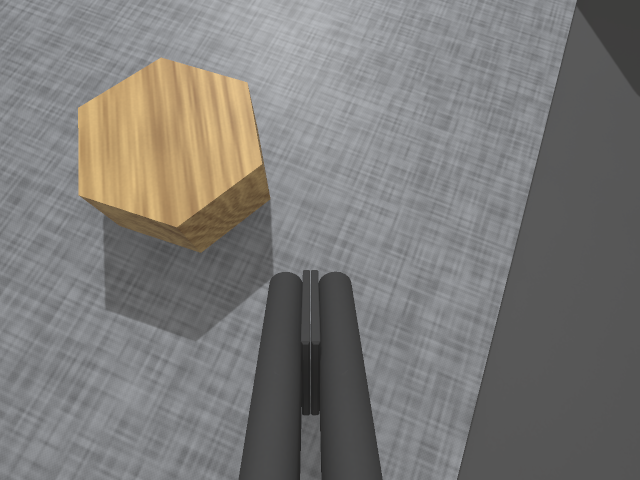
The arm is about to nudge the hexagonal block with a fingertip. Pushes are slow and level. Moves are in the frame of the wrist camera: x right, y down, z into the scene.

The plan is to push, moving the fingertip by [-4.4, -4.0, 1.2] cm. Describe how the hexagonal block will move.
It slides, and turns clockwise by about 35° (seen from above).

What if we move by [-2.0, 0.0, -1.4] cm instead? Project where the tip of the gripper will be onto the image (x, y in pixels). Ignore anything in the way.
[218, 314]

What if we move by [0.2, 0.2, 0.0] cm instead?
[320, 310]

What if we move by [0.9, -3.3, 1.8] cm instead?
[341, 187]

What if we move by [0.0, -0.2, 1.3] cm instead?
[311, 288]
